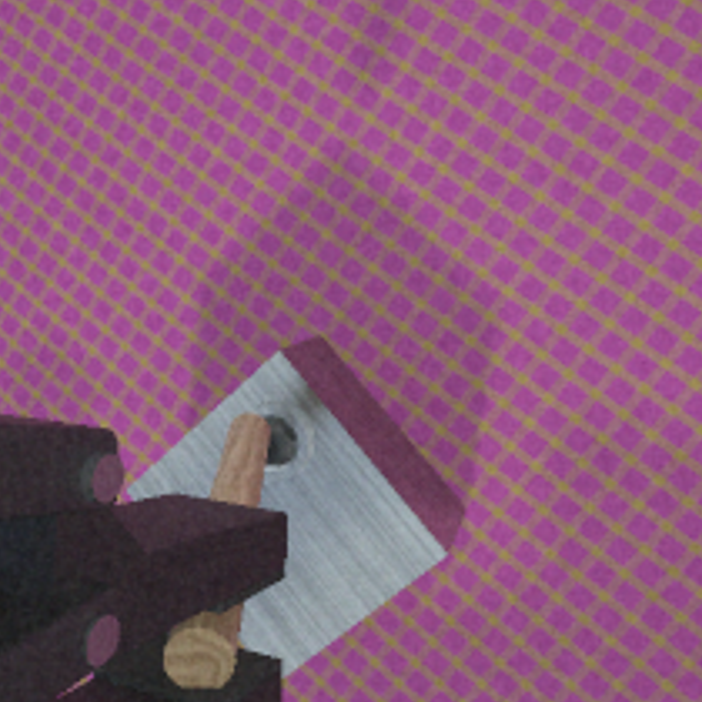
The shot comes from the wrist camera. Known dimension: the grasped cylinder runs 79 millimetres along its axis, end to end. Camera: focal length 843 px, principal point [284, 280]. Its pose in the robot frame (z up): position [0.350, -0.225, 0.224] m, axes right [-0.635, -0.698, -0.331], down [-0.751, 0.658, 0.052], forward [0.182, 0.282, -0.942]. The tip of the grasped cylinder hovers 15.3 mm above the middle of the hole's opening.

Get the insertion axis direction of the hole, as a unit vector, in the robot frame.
[0.00, 0.00, -1.00]
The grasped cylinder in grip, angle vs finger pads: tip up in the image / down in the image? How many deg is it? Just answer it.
Up, 12°
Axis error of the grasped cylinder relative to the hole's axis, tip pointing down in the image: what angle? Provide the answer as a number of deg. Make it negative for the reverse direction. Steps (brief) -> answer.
Tip at [249, 432]
50 mm back along its center line: [224, 545]
If it were straight, that would be at [135, 500]
The difference has a component of 39.7 px down in the image
At about 6.1 px/mm, that's 39.7 / 6.1 = 6.5 mm
Its back end leans asin(6.5 / 50) = 7° that way, so its tip points up in the image
Final answer: -7
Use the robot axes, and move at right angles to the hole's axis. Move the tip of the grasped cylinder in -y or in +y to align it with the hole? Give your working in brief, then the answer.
Move right ≈ -0.5 mm, along [-0.67, -0.74, 0.00]
Move down in the image ≈ 6.1 mm, along [-0.74, 0.67, 0.00]
y: -0.5 × -0.74 + 6.1 × 0.67 = 4.5 mm
Final answer: +y
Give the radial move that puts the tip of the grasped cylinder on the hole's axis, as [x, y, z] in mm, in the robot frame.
[-4.2, 4.5, 0.0]
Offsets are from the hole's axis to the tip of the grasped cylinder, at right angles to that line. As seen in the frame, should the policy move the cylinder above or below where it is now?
Below
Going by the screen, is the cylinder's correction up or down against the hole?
The correction is down on the screen.
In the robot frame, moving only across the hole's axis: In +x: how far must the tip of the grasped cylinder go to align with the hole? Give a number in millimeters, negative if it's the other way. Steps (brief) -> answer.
Move right ≈ -0.5 mm, along [-0.67, -0.74, 0.00]
Move down in the image ≈ 6.1 mm, along [-0.74, 0.67, 0.00]
x: -0.5 × -0.67 + 6.1 × -0.74 = -4.2 mm
Final answer: -4.2
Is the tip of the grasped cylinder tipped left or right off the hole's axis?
Left
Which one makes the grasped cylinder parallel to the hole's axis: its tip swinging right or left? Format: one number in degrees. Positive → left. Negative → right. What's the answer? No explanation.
-17
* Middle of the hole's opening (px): [271, 443]
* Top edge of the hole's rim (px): [271, 418]
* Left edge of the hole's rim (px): [248, 441]
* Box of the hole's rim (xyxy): [248, 418, 295, 468]
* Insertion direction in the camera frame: [0.33, -0.05, 0.94]
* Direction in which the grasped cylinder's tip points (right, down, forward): [0.04, -0.18, 0.98]
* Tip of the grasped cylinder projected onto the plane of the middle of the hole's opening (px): [273, 417]
